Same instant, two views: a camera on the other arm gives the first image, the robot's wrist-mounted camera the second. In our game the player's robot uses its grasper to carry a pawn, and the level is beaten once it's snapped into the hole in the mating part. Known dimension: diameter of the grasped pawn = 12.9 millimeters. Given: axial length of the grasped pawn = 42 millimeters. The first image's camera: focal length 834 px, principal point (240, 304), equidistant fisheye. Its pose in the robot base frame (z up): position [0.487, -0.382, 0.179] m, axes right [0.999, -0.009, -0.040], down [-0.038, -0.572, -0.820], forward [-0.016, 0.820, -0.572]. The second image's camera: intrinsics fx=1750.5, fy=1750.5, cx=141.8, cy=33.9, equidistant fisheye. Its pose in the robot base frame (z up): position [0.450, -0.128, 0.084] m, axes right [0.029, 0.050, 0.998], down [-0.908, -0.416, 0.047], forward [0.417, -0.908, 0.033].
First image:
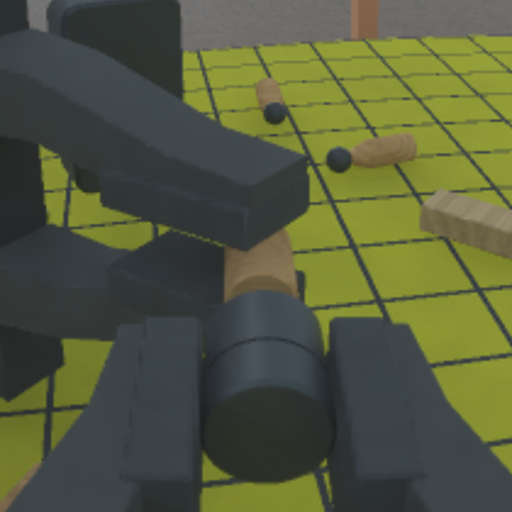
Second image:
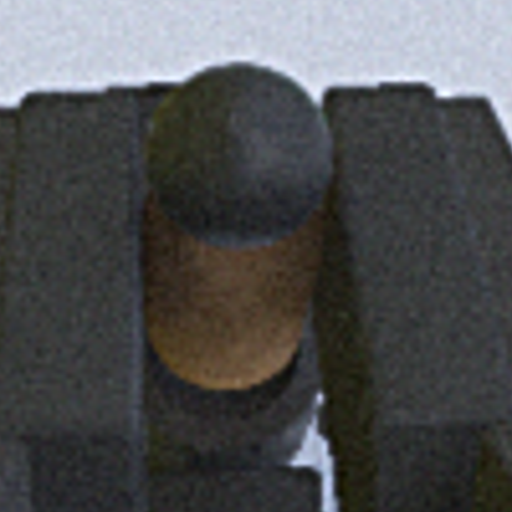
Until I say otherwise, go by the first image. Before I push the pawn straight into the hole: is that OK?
Yes. It's lined up and straight, so guide it straight in.

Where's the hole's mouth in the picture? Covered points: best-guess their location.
(263, 340)

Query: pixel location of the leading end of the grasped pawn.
(261, 305)

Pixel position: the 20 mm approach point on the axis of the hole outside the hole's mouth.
(260, 279)

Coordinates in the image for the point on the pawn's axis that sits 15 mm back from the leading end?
(259, 264)

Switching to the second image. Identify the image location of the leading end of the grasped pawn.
(224, 313)

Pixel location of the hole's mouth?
(222, 346)

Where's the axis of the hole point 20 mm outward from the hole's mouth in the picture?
(228, 281)

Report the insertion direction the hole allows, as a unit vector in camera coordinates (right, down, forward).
[0.02, 0.42, 0.91]

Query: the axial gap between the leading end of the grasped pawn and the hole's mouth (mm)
11

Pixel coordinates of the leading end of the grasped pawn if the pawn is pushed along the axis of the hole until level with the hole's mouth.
(221, 346)

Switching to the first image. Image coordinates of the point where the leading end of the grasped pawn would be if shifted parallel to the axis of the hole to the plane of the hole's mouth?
(263, 340)
